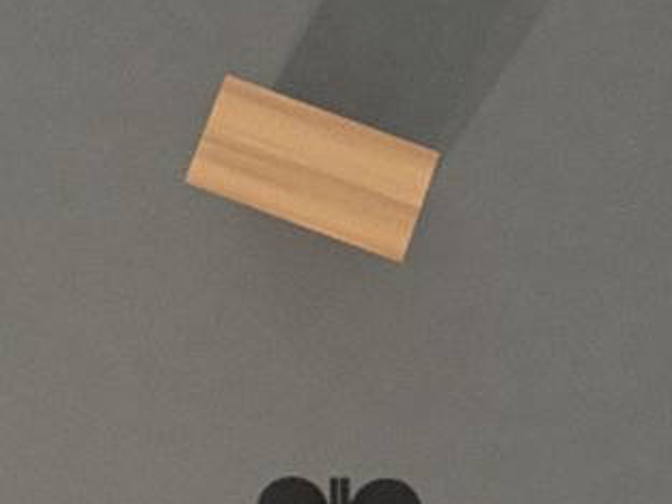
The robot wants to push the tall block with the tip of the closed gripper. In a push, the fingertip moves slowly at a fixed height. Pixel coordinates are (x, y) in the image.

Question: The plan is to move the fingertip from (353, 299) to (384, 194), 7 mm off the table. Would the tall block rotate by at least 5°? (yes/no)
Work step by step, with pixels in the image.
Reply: In the image, it goes mostly up.
The center of mass is at (316, 177). Projected to the push's height, it's at (318, 184).
The push's line passes right of the center of mass.
Pushing up, right of the center of mass, turns it counterclockwise.
Answer: yes
